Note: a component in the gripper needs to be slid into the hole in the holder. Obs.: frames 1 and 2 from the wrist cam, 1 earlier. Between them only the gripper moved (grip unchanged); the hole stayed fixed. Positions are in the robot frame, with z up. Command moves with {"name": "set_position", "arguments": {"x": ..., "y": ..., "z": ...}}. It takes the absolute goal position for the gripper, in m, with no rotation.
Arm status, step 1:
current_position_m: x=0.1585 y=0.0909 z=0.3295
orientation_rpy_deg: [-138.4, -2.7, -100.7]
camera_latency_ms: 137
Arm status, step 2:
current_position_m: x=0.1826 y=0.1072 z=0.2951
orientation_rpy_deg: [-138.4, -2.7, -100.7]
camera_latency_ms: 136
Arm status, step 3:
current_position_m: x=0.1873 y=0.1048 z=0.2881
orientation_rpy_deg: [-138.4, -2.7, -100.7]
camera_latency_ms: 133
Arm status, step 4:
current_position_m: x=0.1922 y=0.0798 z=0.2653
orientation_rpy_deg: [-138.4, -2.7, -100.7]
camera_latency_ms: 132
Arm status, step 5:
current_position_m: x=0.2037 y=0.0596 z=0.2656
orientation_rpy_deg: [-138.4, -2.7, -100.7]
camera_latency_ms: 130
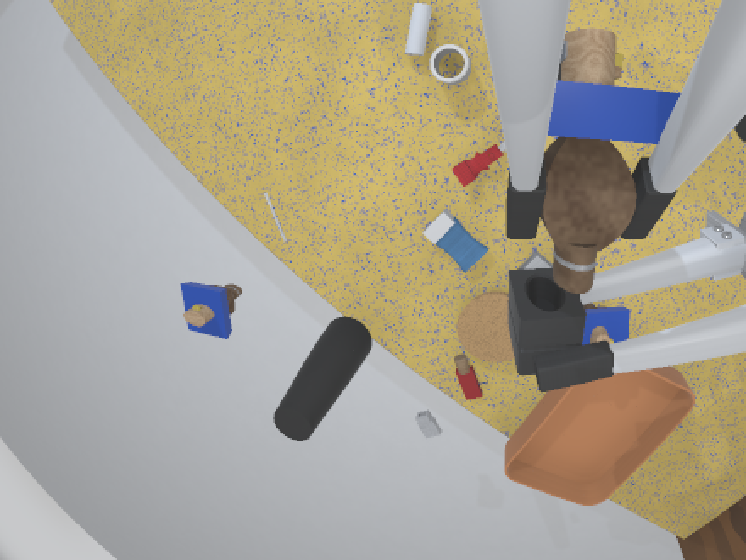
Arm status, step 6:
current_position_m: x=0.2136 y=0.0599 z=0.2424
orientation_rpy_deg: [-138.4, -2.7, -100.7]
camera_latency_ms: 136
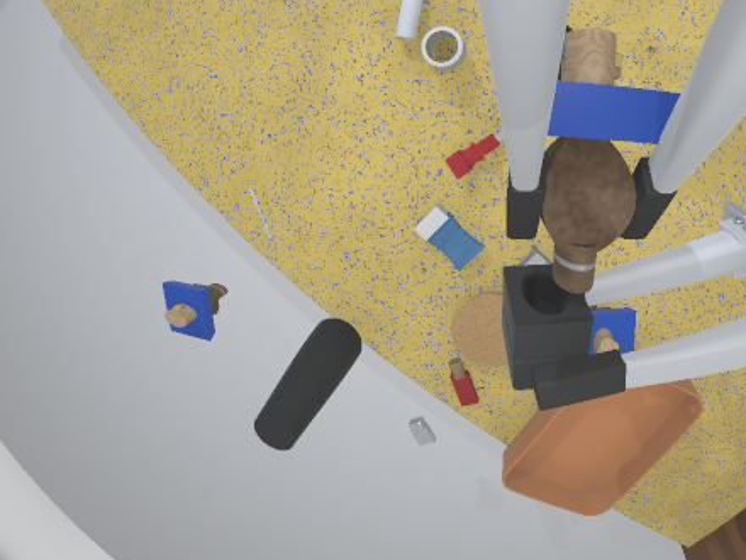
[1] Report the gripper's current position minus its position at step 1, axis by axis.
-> x=0.0551 y=-0.0310 z=-0.0871
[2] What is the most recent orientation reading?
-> [-138.4, -2.7, -100.7]
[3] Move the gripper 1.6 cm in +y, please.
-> {"name": "set_position", "arguments": {"x": 0.2136, "y": 0.0759, "z": 0.2424}}
